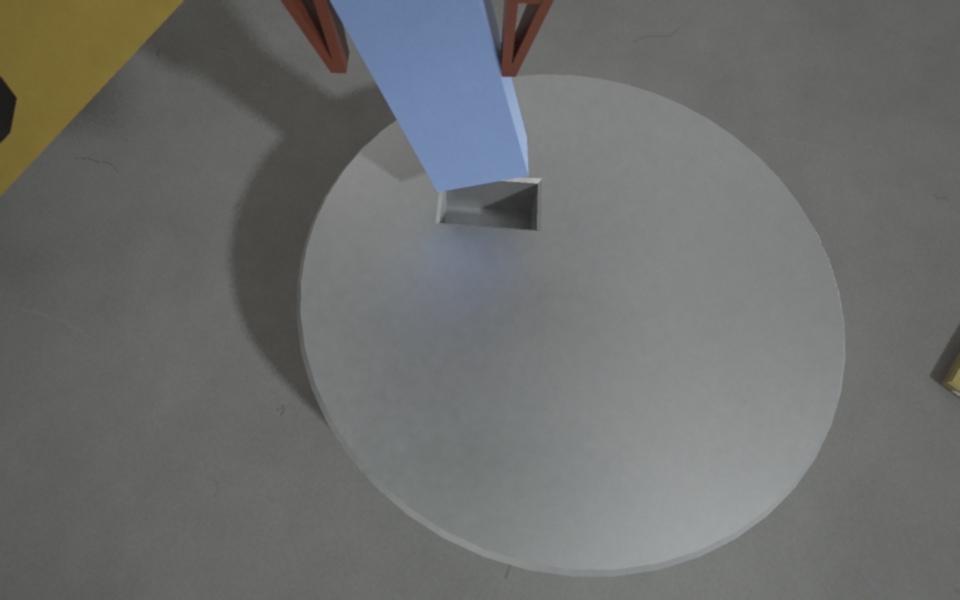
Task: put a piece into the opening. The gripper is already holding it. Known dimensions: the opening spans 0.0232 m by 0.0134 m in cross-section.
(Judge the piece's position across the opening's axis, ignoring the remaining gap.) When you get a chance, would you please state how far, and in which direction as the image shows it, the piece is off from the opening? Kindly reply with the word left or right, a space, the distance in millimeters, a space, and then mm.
left 2 mm

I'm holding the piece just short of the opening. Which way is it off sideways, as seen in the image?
Left.

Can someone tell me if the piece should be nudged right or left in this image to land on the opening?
It should be nudged right.

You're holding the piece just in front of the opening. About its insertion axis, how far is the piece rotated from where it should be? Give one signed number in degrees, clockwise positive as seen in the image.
-4°

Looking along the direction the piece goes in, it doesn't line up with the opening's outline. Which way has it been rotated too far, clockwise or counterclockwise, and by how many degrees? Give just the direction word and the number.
counterclockwise 4

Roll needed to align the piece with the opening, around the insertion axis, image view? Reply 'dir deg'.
cw 4

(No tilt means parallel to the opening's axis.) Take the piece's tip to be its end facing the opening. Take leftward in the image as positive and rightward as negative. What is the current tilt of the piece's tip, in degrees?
-17°

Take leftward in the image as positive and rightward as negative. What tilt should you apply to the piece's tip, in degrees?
17°

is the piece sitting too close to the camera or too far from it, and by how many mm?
too far from the camera, 1 mm

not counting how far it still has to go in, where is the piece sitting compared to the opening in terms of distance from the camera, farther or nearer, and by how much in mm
farther, 1 mm

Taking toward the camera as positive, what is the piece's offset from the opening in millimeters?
-1 mm
